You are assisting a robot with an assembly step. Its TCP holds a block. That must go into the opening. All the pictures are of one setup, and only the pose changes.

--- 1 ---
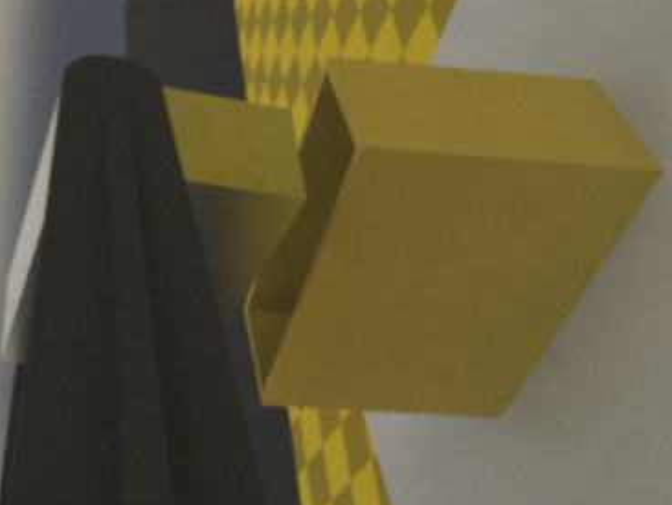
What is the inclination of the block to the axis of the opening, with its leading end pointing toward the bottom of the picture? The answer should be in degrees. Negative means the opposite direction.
4

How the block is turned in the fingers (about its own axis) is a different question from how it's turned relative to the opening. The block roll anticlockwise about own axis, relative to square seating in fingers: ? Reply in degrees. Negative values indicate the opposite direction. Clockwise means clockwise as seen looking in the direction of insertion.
-9
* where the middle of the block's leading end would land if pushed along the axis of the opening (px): (293, 263)
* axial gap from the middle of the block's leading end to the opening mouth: 10.7 mm

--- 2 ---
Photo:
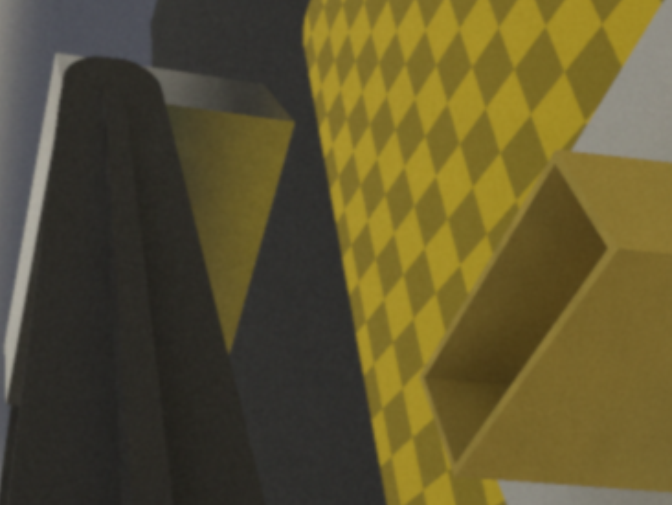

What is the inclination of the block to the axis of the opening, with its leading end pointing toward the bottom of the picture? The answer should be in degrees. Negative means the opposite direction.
1

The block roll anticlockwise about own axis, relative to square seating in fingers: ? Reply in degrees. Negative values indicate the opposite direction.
17
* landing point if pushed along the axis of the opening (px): (512, 282)
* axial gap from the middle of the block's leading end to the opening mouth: 52.5 mm

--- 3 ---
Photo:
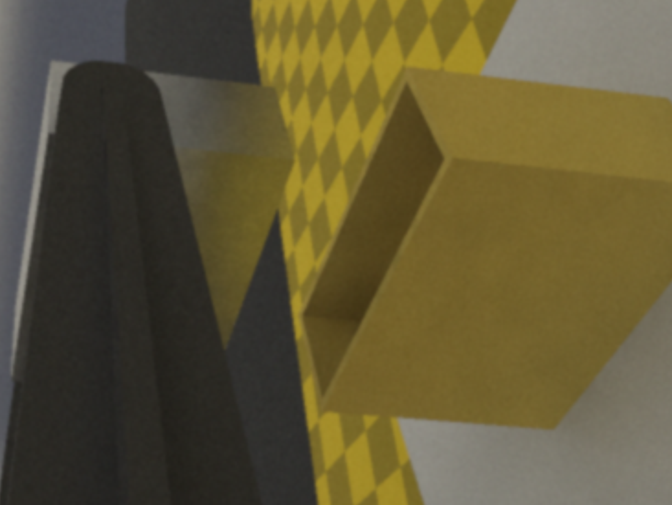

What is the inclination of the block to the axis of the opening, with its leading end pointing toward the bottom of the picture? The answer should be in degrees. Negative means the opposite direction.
0

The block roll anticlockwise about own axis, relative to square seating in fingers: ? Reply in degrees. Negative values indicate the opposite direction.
0
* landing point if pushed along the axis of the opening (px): (365, 265)
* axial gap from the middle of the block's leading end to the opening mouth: 23.5 mm

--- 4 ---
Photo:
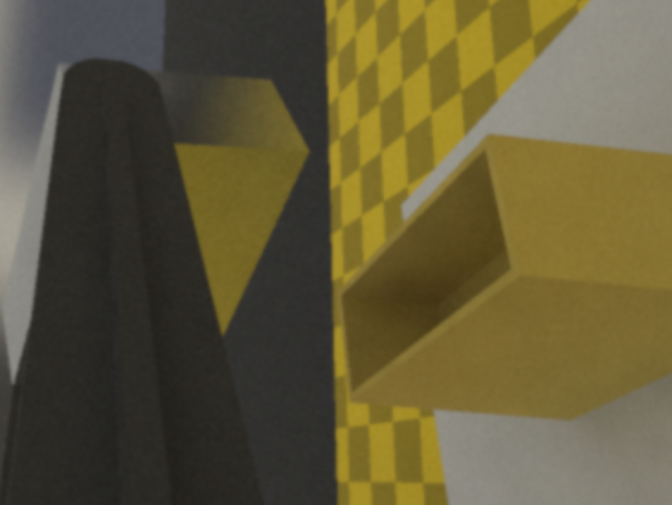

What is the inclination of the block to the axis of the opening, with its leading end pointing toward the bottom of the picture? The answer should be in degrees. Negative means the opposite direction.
-4

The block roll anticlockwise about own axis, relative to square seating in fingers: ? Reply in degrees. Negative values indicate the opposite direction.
0
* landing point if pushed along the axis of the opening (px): (401, 257)
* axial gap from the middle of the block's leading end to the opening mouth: 32.1 mm

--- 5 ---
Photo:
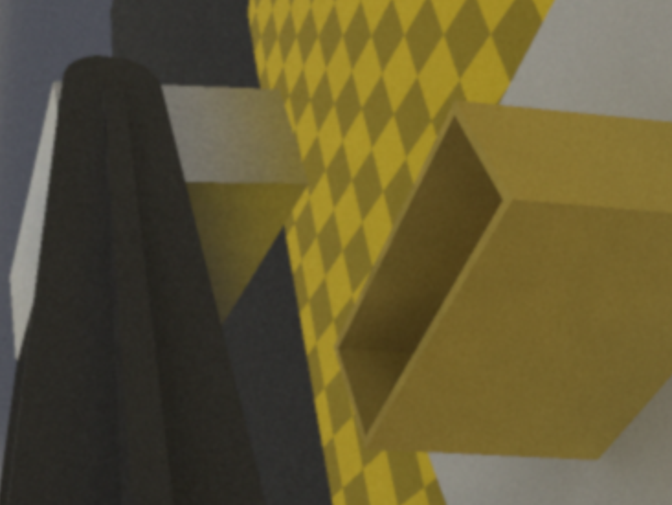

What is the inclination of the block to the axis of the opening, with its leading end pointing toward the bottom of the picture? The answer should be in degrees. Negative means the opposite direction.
-4

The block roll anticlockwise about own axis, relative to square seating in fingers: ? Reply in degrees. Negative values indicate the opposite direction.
-12
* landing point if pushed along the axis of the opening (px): (393, 248)
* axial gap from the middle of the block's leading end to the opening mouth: 30.0 mm

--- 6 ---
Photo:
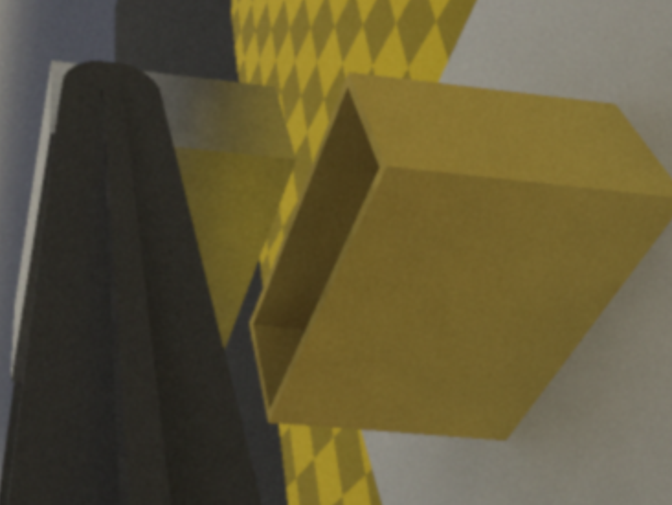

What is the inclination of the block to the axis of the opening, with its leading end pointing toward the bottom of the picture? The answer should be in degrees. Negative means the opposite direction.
0

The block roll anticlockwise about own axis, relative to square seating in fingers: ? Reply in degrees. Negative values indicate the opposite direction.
0
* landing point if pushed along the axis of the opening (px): (305, 258)
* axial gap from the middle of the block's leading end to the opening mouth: 12.4 mm
